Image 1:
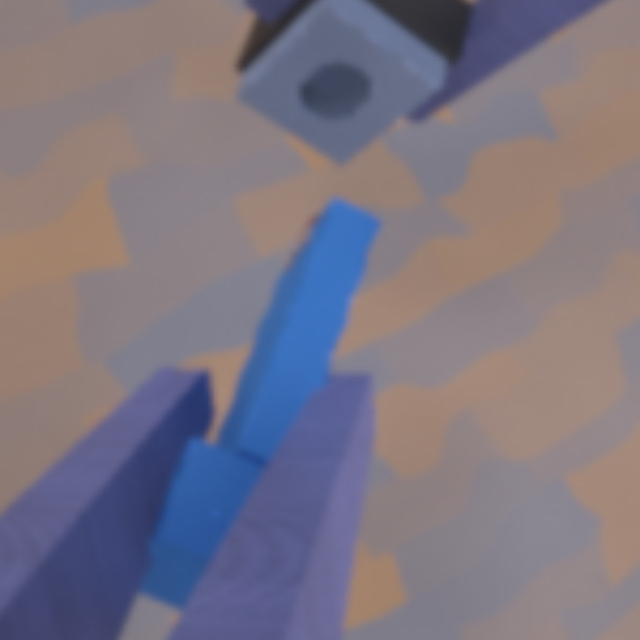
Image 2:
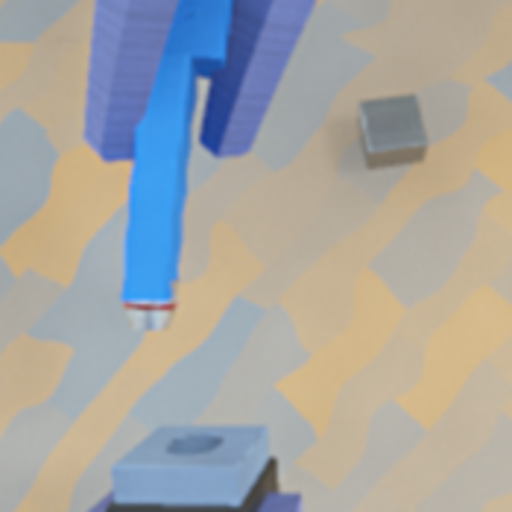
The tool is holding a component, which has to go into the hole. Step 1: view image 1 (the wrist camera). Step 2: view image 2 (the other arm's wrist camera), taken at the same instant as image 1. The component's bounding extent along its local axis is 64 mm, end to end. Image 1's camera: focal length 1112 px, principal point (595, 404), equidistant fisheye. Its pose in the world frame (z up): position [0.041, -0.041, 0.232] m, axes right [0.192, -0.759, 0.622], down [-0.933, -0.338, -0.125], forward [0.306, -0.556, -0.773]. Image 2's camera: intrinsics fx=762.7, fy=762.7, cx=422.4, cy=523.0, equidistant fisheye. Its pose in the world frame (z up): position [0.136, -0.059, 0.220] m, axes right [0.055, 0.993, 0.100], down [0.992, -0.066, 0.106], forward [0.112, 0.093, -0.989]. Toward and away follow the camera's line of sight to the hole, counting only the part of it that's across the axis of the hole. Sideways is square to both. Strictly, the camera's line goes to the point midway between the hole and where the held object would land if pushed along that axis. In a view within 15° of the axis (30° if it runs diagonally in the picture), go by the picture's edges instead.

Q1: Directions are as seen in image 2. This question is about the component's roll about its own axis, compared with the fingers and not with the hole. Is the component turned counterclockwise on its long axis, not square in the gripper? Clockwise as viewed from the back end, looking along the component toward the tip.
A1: no
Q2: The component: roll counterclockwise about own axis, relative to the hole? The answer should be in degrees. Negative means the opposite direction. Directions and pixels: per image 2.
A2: 13
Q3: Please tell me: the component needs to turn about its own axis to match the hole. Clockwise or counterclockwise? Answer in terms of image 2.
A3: clockwise
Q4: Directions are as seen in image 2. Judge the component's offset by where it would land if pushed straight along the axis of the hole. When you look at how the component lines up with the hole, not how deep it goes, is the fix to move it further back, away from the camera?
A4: No
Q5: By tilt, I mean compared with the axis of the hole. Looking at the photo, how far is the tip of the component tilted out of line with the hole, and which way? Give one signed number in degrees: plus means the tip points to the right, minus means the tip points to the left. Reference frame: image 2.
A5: -5°
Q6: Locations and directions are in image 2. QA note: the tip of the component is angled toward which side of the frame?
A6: Left
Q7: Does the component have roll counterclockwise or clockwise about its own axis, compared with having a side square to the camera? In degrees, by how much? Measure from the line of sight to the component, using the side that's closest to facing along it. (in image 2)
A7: 6° clockwise
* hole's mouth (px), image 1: (334, 93)
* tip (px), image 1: (336, 227)
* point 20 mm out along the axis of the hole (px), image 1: (308, 179)
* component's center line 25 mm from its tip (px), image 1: (290, 350)
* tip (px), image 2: (150, 326)
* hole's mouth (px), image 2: (194, 443)
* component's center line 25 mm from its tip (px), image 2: (159, 195)
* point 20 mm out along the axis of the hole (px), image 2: (188, 339)
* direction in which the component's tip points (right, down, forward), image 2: [-0.12, 0.93, 0.36]
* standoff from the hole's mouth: 22.3 mm
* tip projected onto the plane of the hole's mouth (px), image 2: (157, 438)
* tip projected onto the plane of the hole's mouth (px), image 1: (362, 130)
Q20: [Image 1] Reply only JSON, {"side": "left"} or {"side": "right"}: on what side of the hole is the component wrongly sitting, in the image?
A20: {"side": "right"}
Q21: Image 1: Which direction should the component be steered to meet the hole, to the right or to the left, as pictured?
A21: It should be steered to the left.
